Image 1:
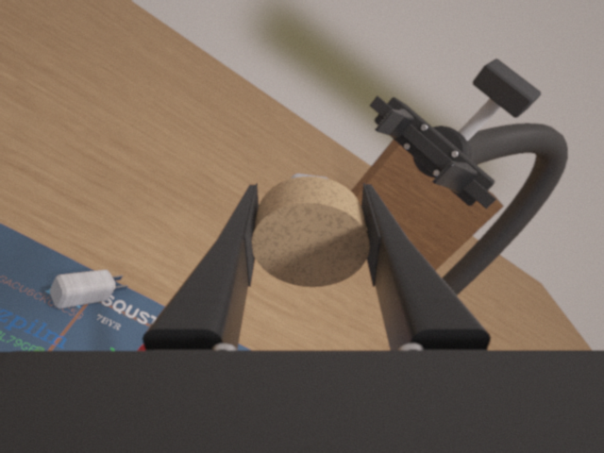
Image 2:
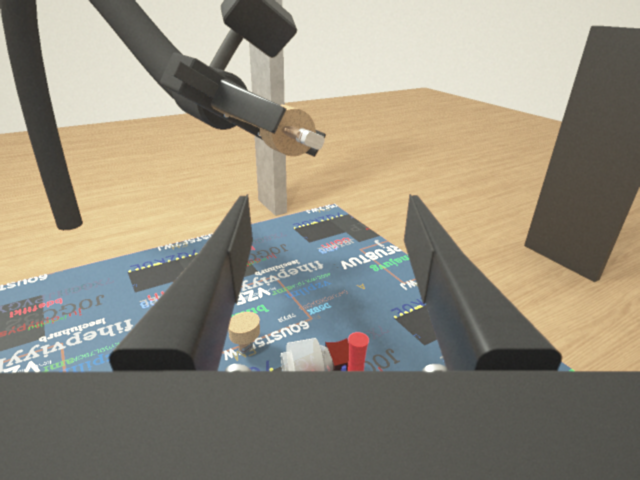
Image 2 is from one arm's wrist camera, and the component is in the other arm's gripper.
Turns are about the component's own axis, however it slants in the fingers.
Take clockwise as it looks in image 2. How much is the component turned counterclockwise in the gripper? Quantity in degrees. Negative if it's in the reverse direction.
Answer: 8

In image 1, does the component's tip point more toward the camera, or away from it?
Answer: away

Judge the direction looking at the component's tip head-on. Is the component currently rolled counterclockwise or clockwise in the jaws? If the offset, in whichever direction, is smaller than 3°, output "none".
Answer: counterclockwise

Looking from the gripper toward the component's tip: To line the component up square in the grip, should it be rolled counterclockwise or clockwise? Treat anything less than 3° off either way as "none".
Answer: counterclockwise

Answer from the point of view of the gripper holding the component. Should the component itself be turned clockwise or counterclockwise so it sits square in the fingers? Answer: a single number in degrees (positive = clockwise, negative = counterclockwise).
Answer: -8
